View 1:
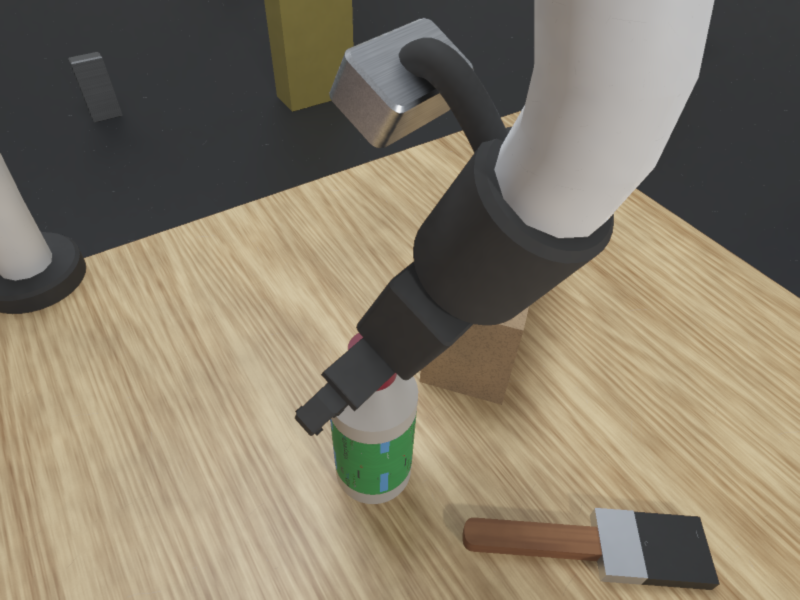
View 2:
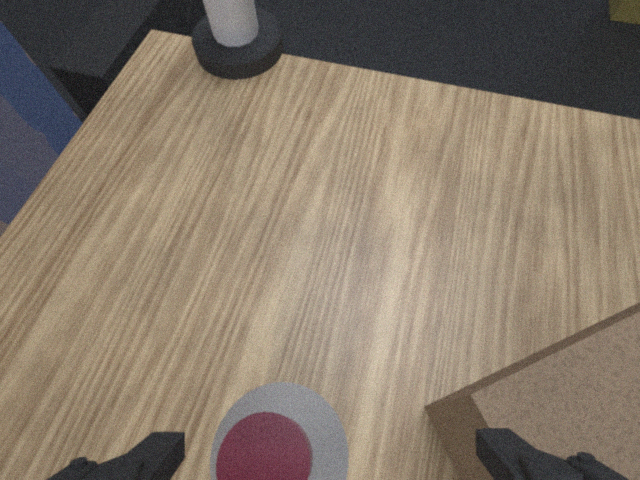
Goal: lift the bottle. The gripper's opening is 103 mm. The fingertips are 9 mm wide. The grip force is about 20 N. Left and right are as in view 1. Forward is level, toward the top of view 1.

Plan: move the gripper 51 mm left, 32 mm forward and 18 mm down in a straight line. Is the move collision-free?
Yes.
